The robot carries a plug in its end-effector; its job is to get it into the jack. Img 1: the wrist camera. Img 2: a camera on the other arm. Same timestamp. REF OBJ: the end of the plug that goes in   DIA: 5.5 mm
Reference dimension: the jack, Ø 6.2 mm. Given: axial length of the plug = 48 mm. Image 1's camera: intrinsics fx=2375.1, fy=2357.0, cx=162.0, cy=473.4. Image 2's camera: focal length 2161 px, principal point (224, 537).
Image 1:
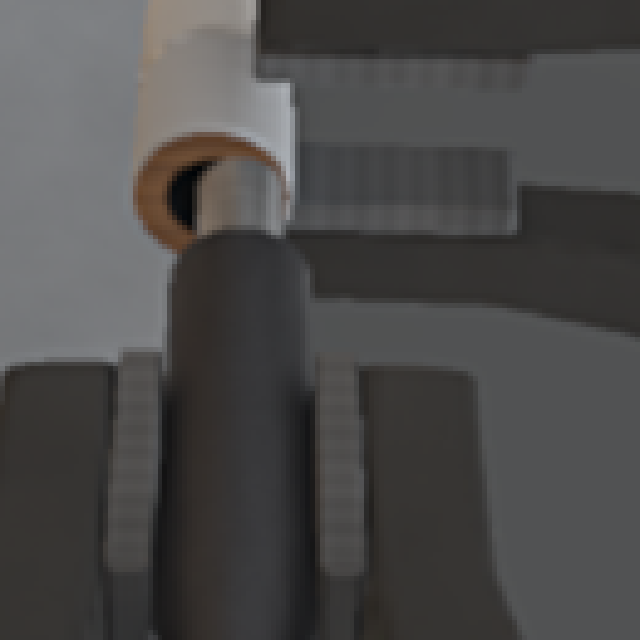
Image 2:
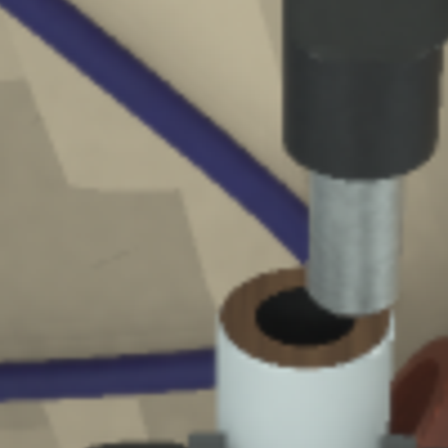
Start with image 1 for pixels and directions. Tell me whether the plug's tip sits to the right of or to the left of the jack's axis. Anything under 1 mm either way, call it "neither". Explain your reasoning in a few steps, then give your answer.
Tip at (241, 186), jack at (211, 197)
Gap along the axis ≈ 2.9 mm
Pushed straight in, it lands at (242, 162)
Its miss has a component of 29.9 px to the right
Scale that way ≈ 15.07 px/mm
Offset = 29.9 / 15.07 = 2.0 mm
Answer: Right
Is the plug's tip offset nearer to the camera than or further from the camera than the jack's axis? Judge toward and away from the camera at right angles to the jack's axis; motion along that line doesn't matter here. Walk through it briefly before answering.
Image 1: tip at (241, 186), jack at (211, 197)
Image 2: tip at (353, 298), jack at (305, 317)
Let g be the gap along the axis, d the offset away from image 1's camera, and s the offset to the right in image 1
s ≈ 2.0 mm
In image 1 it looks -0.8 mm out along the axis: 0.56 g + 0.83 d - 0.01 s = -0.8
In image 2 it looks 1.2 mm out along the axis: 0.81 g + 0.01 d - 0.59 s = 1.2
Solving: g = 3.0 mm, d = -2.9 mm
Answer: Nearer
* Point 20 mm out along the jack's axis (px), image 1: (204, 381)
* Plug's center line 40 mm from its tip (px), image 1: (234, 608)
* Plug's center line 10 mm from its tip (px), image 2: (359, 153)
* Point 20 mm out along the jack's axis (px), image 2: (311, 22)
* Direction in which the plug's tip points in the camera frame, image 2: [0.01, 0.74, 0.67]
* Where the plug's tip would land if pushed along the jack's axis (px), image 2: (351, 337)
